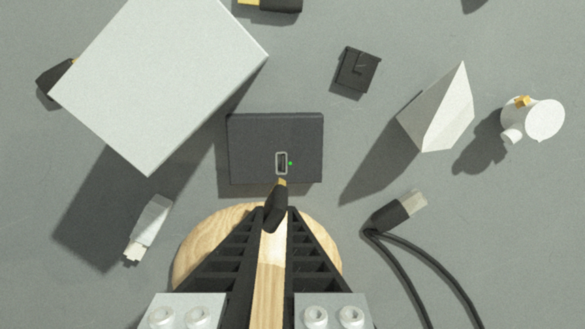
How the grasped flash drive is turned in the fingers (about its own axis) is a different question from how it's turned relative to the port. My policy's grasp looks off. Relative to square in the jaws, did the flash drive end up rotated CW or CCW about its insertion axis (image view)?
CW
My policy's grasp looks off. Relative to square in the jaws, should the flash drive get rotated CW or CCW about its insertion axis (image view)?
CCW
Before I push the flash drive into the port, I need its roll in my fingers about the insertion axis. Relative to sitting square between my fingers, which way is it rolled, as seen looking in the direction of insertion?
Clockwise
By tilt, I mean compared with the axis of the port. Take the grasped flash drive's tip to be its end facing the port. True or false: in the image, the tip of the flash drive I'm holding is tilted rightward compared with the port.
True
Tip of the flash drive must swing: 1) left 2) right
1
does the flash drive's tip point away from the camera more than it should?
no
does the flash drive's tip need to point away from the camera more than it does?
yes
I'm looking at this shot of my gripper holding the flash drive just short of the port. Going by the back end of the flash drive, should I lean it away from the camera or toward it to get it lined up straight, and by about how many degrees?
Toward the camera, 2°
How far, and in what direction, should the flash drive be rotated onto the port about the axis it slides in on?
30 degrees counterclockwise
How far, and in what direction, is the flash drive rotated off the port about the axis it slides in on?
30 degrees clockwise
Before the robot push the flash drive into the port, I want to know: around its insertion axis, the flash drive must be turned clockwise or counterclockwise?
Counterclockwise
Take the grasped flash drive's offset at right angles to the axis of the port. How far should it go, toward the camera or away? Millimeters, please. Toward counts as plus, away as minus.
+6.4 mm
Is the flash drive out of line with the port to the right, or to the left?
left
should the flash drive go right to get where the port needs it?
yes
